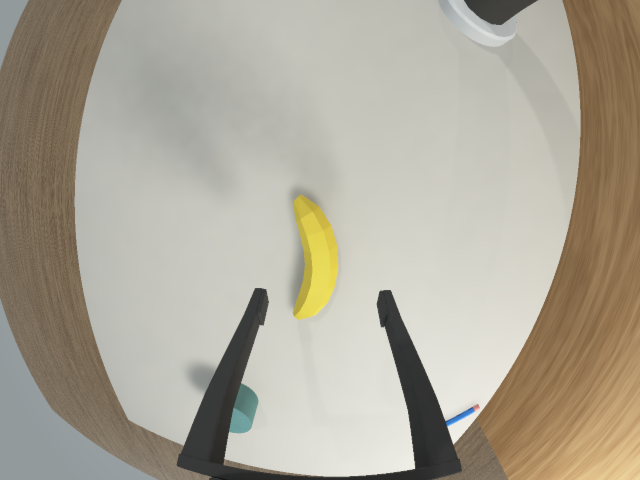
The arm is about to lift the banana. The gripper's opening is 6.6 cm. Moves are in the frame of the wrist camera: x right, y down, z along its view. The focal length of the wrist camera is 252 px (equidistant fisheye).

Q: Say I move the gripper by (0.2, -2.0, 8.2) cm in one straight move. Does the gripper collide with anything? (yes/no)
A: yes
